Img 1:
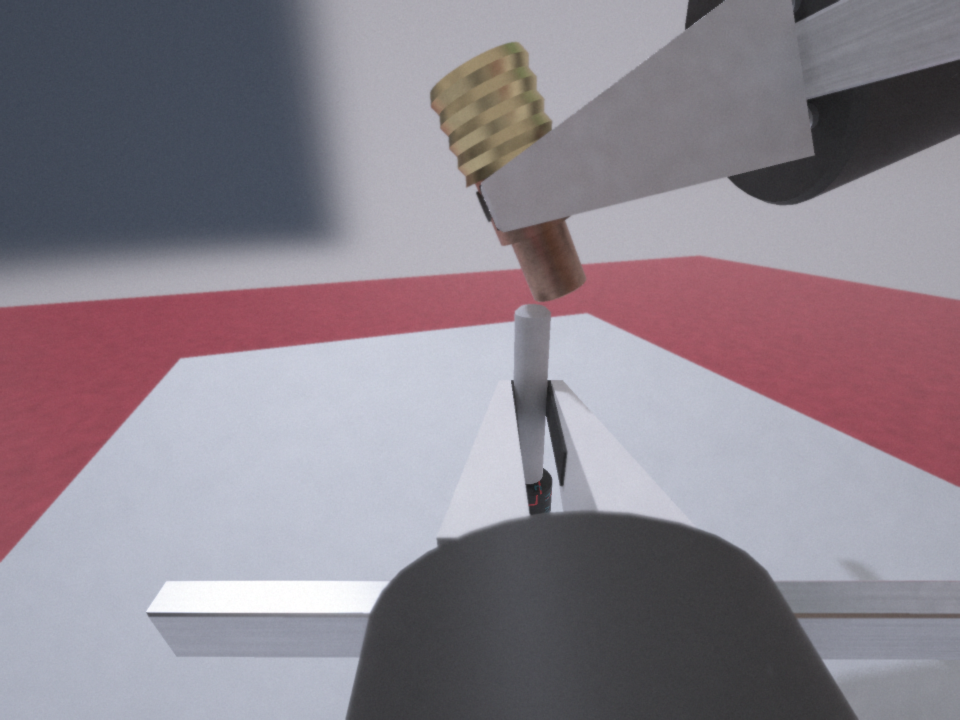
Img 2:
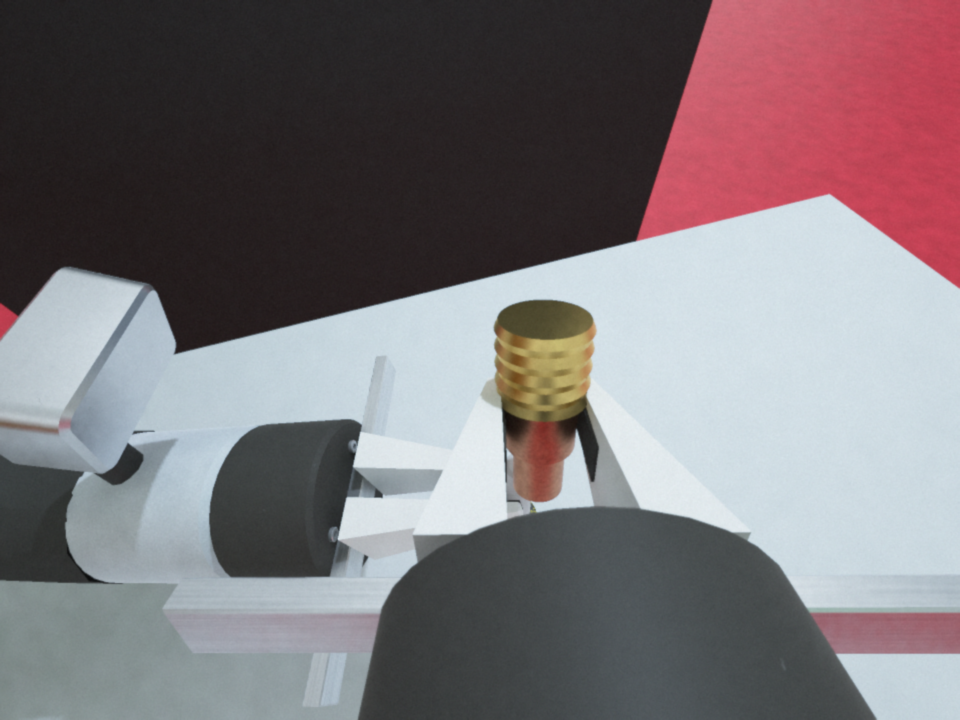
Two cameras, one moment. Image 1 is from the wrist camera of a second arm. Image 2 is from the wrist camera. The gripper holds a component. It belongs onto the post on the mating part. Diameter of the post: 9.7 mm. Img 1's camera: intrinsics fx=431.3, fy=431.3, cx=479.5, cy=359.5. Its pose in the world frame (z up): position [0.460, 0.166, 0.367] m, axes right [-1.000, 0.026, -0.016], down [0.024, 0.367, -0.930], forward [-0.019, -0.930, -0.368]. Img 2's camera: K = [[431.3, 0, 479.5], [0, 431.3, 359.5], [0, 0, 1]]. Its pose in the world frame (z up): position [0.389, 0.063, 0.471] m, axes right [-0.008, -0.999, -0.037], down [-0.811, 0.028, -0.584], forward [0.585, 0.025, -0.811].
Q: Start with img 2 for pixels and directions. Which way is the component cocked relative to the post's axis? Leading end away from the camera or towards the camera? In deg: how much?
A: towards, 24°
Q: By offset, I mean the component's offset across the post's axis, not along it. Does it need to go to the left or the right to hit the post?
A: left
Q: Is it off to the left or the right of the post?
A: right
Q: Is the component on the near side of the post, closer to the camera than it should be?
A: Yes
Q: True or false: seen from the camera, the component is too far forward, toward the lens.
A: True
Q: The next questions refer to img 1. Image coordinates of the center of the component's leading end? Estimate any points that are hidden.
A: (560, 289)
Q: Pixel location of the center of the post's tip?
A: (533, 307)
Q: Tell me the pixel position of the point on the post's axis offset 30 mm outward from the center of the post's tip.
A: (537, 186)
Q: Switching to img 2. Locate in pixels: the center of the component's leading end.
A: (537, 483)
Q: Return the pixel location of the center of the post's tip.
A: (519, 463)
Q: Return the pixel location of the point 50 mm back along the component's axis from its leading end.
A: (543, 339)
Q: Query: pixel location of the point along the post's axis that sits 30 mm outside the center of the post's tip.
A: (520, 420)
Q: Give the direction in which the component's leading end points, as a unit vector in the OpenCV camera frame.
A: [0.04, 0.86, 0.51]
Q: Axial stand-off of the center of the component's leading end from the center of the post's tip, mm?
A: 3.5 mm
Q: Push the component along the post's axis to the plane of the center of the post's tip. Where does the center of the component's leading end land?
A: (536, 487)
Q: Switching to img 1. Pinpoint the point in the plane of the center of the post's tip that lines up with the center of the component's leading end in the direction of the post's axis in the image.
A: (559, 301)
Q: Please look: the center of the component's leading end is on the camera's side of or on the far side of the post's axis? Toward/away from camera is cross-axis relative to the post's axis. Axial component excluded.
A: far side
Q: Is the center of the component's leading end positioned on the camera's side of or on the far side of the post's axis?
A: far side
